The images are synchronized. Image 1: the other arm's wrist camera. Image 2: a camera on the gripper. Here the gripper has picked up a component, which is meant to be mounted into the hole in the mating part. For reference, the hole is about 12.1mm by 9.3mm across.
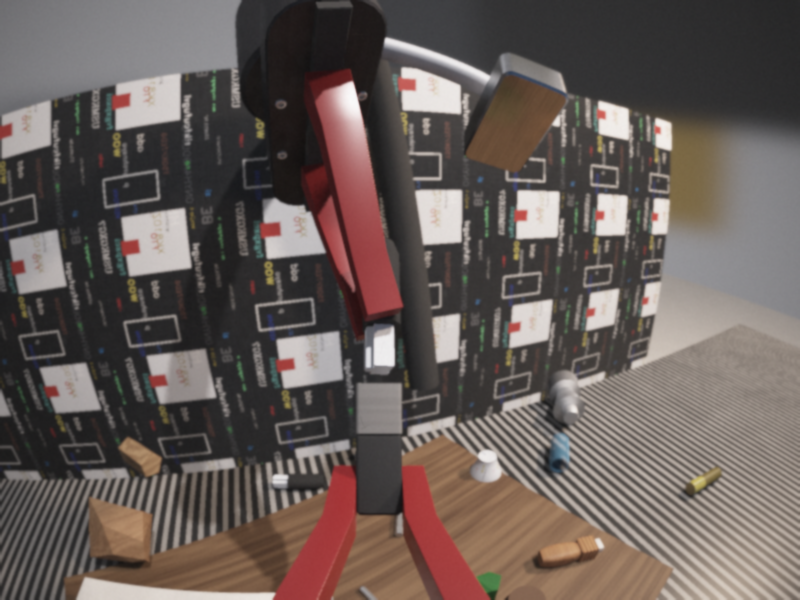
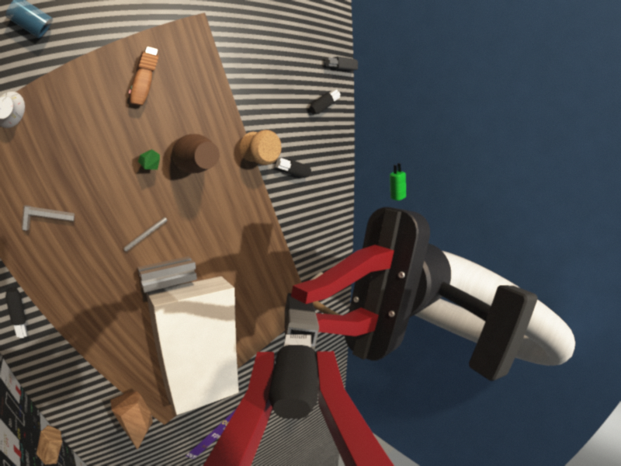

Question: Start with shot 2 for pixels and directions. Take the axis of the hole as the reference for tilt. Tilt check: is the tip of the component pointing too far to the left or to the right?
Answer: right

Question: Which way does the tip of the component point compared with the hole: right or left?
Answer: Right

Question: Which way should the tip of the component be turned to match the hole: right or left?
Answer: Left

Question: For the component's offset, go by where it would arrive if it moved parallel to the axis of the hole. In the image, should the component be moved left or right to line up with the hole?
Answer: Right

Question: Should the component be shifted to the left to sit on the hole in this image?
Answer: No

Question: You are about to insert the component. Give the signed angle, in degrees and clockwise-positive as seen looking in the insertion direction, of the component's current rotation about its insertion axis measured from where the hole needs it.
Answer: -9°

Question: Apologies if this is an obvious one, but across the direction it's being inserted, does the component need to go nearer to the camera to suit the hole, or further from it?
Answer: further

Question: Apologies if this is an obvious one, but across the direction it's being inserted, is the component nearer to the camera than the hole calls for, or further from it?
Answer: nearer

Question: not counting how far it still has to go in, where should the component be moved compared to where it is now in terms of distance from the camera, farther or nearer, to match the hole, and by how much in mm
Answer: farther, 1.4 mm
